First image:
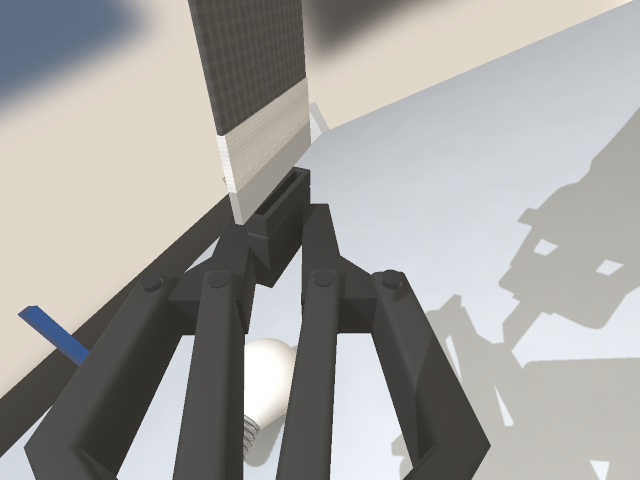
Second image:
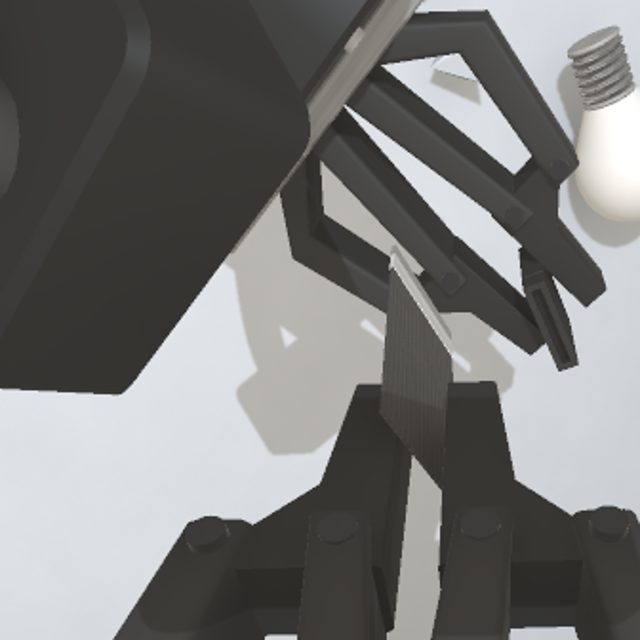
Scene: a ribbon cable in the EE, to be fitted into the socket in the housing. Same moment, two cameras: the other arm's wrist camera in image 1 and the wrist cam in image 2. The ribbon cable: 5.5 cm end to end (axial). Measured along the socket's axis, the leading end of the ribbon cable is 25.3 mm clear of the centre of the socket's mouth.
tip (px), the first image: (280, 177)
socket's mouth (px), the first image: (280, 190)
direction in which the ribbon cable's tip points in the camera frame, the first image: [0.06, 0.80, 0.60]
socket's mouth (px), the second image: (552, 328)
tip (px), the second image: (422, 291)
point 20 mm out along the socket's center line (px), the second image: (559, 372)
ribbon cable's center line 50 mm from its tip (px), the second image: (423, 443)
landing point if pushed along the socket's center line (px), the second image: (428, 239)
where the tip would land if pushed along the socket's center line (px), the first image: (287, 303)

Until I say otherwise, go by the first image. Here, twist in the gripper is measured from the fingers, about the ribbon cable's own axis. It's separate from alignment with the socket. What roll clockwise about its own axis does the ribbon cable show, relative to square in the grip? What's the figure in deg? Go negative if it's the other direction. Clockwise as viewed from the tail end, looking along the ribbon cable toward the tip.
-26

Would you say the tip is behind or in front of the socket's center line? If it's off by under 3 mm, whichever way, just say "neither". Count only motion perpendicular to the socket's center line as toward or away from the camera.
in front

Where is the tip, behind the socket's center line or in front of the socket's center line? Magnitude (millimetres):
in front, 39.4 mm

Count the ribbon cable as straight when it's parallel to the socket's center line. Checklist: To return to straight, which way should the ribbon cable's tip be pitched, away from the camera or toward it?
The tip should be pitched 2° away from the camera.

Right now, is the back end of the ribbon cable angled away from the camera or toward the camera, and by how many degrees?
Away from the camera, 2 degrees

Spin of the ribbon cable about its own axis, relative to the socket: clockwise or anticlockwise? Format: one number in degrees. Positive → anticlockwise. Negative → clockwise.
3
